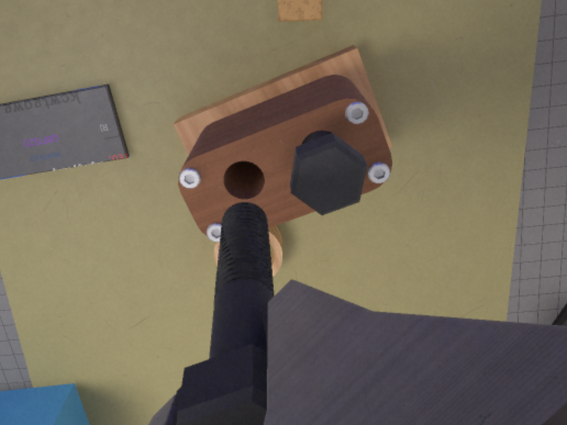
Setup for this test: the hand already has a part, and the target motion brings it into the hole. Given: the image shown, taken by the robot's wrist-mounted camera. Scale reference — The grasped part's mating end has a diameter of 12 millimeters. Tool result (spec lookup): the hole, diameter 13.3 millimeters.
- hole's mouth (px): x=244, y=180
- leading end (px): x=244, y=221
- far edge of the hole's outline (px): x=240, y=199
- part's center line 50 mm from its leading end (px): x=244, y=374
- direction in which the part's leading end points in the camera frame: [-0.02, -0.37, 0.93]
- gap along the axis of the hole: 33.7 mm
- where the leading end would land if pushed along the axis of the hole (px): x=251, y=174
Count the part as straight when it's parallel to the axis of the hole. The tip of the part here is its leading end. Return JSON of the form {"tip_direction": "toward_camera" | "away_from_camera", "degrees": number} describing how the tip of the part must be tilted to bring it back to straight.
{"tip_direction": "away_from_camera", "degrees": 2}
